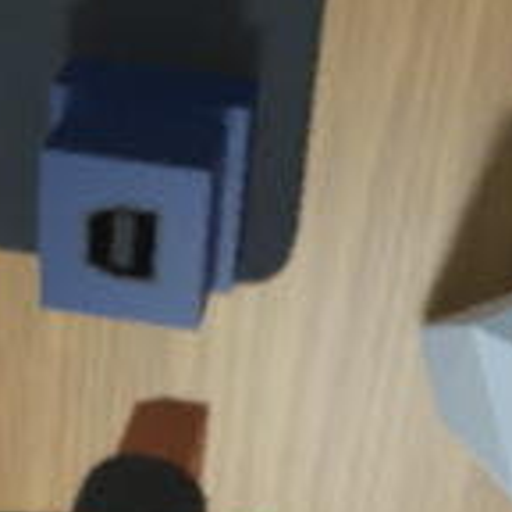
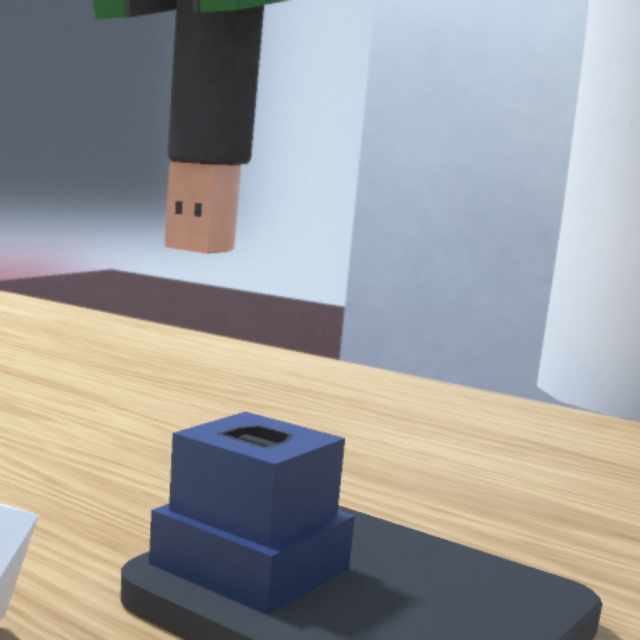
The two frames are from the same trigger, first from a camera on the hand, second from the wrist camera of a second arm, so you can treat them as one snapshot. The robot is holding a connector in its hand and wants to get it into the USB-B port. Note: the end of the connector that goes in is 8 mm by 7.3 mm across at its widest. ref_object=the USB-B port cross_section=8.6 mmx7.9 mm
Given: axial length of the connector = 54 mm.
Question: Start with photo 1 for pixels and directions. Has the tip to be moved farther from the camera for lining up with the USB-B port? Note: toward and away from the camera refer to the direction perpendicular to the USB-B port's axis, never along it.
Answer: no
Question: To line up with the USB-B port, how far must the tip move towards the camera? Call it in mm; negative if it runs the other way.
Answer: +0.9
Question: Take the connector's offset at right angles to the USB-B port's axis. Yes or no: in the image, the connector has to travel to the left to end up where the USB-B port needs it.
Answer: Yes
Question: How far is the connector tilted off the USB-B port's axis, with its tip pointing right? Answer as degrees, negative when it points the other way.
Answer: +1
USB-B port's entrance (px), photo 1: (121, 242)
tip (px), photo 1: (170, 430)
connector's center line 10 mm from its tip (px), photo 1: (150, 487)
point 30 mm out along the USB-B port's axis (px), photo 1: (57, 382)
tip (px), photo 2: (202, 249)
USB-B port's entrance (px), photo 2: (259, 435)
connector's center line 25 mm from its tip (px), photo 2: (216, 61)
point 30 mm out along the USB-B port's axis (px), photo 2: (273, 240)
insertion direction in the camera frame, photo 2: [-0.03, 0.96, 0.29]
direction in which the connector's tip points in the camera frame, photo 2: [-0.05, 0.96, 0.29]
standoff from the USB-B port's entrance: 29.0 mm
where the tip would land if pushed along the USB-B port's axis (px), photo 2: (191, 443)
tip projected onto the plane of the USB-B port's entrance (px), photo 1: (218, 290)
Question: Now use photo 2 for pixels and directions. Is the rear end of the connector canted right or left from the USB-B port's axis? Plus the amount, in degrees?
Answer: right, 1°
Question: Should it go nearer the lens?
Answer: No
